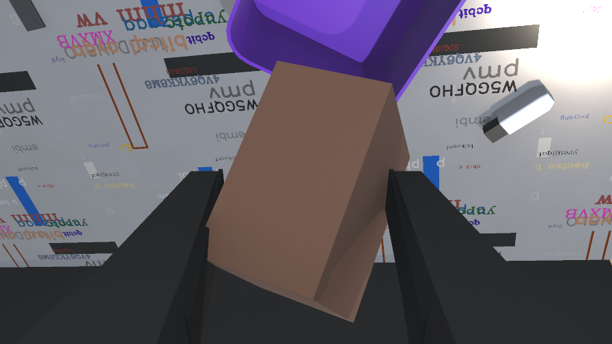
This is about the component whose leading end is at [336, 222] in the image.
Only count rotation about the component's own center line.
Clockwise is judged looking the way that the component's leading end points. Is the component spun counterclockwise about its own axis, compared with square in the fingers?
no
